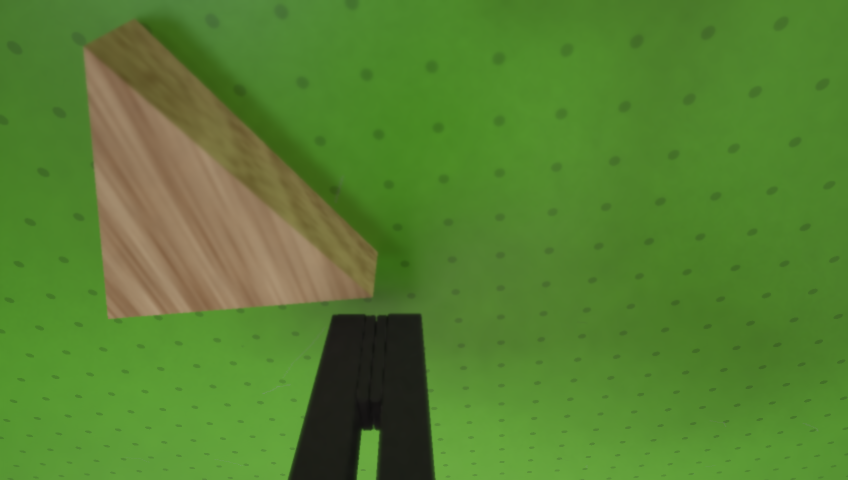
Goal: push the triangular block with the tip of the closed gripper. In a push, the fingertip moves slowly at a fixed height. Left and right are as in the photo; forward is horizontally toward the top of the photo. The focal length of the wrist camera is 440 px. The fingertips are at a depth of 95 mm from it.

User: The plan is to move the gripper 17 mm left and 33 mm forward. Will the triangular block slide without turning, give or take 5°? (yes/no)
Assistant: no

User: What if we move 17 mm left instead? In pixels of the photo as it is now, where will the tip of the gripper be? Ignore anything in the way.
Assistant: [299, 331]

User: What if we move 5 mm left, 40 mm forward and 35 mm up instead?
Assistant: [274, 366]

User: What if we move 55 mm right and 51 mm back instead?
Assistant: [578, 438]

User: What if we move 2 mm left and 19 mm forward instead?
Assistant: [359, 268]
